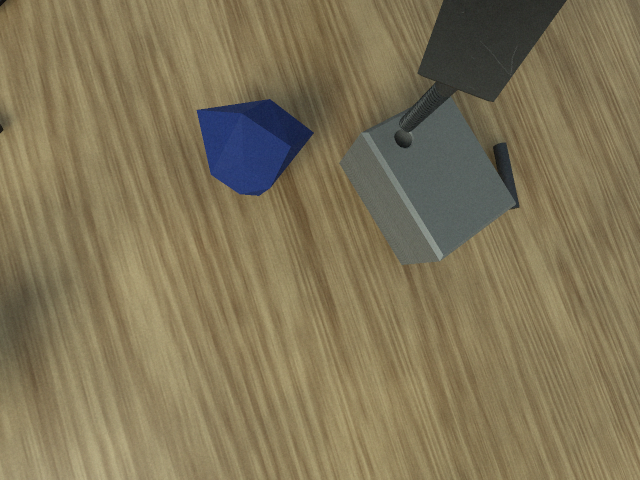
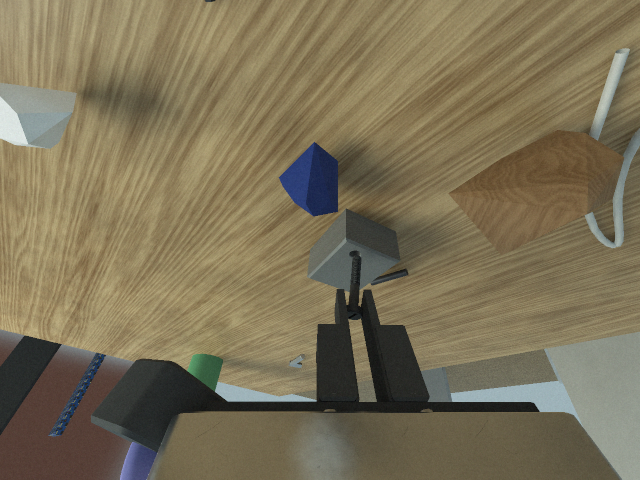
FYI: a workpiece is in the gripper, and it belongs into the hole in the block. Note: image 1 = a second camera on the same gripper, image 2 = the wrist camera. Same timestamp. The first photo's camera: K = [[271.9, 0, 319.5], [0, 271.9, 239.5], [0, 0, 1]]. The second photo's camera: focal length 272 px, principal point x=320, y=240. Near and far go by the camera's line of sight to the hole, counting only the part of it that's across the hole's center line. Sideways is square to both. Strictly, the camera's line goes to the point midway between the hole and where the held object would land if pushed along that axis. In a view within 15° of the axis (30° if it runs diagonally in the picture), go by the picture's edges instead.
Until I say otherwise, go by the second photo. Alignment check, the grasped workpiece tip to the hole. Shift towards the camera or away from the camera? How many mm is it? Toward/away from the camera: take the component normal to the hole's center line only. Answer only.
away, 3 mm
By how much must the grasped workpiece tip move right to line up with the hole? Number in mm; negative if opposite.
-1
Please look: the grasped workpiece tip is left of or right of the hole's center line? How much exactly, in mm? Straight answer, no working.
right, 1 mm
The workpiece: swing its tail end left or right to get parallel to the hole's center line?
right
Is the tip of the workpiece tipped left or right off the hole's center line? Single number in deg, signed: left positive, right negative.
-5
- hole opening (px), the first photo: x=404, y=137
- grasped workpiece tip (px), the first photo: x=406, y=124
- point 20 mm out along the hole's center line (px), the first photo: x=438, y=105
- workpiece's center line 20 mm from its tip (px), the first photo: x=441, y=91
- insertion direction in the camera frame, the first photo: [-0.23, 0.14, 0.96]
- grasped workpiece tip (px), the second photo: x=357, y=257
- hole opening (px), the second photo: x=355, y=254
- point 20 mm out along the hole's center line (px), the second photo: x=355, y=279
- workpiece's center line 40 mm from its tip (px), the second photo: x=352, y=314
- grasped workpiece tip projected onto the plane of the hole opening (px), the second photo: x=356, y=252
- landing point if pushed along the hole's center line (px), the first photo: x=399, y=131
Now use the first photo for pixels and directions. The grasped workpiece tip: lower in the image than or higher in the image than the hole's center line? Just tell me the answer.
higher
